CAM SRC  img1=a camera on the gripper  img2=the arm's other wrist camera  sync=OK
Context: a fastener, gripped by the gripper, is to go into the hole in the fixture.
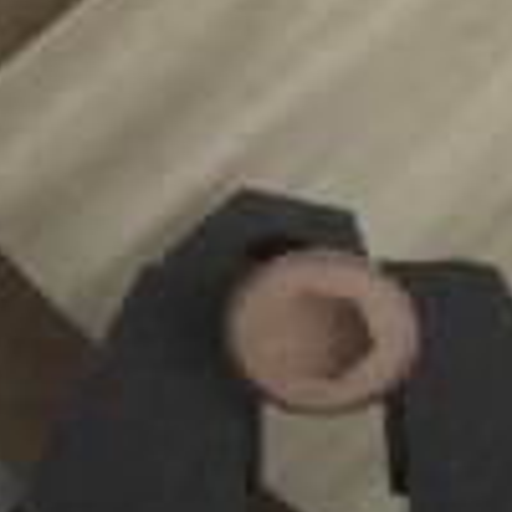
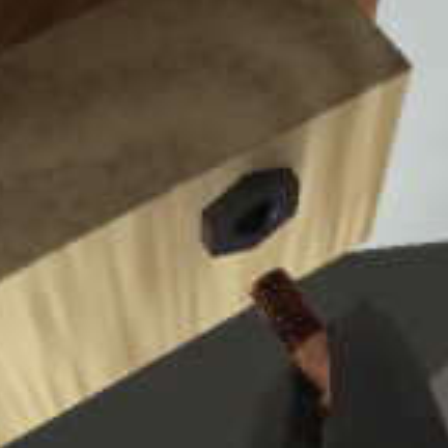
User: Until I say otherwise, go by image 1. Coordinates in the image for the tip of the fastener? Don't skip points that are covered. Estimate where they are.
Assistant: (322, 308)
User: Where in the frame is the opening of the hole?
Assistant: (275, 282)
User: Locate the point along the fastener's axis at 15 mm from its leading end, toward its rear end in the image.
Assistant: (321, 324)
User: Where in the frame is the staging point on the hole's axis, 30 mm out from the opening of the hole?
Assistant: (258, 301)
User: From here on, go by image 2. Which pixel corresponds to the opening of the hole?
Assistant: (256, 220)
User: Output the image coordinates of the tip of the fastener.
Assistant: (267, 282)
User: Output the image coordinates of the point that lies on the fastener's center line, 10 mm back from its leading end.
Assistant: (310, 342)
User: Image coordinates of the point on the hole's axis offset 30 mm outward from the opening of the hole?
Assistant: (388, 402)
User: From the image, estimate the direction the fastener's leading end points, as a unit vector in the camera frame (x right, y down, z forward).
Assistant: [-0.56, -0.76, 0.33]
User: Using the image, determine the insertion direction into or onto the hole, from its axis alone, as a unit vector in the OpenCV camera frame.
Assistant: [-0.56, -0.77, 0.32]
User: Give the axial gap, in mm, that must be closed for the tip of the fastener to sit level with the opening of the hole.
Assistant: 8 mm
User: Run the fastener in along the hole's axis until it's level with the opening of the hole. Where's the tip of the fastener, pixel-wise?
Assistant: (234, 236)
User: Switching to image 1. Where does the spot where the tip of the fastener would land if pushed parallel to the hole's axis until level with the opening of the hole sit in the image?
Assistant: (322, 302)
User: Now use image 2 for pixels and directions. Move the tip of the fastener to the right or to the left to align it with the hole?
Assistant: Right
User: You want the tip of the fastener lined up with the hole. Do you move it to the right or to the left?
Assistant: Right
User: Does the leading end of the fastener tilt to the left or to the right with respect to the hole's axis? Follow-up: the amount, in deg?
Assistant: 0 degrees
